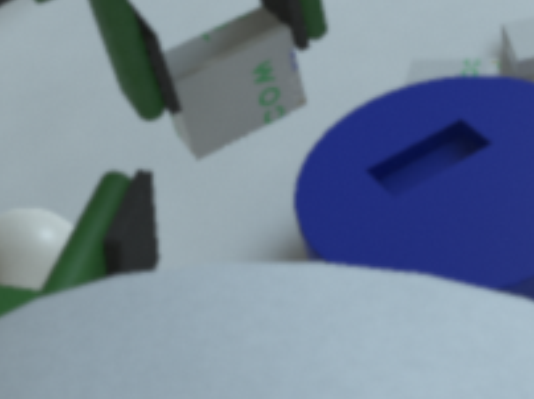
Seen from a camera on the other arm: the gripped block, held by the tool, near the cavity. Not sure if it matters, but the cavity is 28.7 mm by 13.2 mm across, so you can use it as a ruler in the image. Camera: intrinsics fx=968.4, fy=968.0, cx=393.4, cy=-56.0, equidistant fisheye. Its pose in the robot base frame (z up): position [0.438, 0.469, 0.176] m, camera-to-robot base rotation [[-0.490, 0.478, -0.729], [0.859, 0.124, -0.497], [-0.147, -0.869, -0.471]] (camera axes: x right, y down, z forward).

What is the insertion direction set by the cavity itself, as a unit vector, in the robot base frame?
[0.00, 0.00, -1.00]
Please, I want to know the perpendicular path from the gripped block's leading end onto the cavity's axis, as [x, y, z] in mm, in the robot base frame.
[-36.4, 19.8, 0.0]
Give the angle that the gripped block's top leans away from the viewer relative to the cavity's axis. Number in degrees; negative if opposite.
-3.7
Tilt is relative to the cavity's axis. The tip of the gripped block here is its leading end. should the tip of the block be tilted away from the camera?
no
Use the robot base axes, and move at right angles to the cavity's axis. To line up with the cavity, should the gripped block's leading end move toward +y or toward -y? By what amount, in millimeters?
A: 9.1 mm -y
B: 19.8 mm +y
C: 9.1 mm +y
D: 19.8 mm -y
B
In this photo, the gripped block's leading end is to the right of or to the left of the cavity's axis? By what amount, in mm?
left, 38.7 mm
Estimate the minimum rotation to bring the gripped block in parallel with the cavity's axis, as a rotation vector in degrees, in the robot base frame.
[3, -2, 0]
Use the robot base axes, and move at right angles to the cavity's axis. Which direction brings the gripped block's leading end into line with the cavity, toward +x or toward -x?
-x
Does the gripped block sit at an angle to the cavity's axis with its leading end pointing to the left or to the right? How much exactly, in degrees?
left, 0.9°
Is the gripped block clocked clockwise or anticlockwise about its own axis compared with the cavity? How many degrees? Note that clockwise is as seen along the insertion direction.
anticlockwise, 1.6°
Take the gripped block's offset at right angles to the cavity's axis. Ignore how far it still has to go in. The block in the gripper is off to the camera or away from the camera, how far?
To the camera, 14.7 mm.
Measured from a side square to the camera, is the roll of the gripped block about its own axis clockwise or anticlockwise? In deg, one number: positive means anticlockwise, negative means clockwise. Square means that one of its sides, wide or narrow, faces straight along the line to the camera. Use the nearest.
16.8
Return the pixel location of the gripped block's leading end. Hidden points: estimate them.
(242, 122)
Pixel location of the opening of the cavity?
(428, 157)
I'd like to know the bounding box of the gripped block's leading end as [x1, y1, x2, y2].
[182, 87, 302, 159]
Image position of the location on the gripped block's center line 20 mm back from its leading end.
(220, 47)
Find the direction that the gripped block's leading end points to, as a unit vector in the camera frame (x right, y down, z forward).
[0.12, 0.84, 0.53]
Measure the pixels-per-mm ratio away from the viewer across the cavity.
2.7
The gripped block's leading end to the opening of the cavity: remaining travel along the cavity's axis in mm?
33.7 mm
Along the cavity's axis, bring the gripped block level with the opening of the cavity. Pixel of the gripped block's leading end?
(277, 235)
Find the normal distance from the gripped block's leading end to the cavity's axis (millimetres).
41.4 mm
